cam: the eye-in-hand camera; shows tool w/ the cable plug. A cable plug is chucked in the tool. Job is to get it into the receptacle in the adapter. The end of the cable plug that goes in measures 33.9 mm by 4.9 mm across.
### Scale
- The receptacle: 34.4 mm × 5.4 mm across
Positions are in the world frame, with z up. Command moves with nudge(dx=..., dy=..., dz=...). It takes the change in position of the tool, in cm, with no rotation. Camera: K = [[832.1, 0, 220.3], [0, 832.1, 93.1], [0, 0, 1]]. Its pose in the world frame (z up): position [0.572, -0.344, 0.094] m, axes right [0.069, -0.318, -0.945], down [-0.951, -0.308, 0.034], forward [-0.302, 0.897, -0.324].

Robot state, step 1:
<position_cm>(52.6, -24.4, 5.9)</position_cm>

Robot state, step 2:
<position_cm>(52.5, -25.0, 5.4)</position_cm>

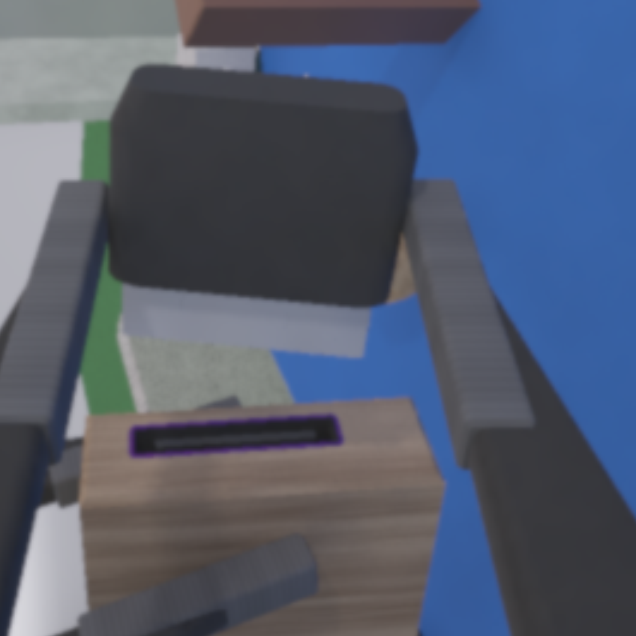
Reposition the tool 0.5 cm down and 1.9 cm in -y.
nudge(dx=0.0, dy=-1.9, dz=-0.5)
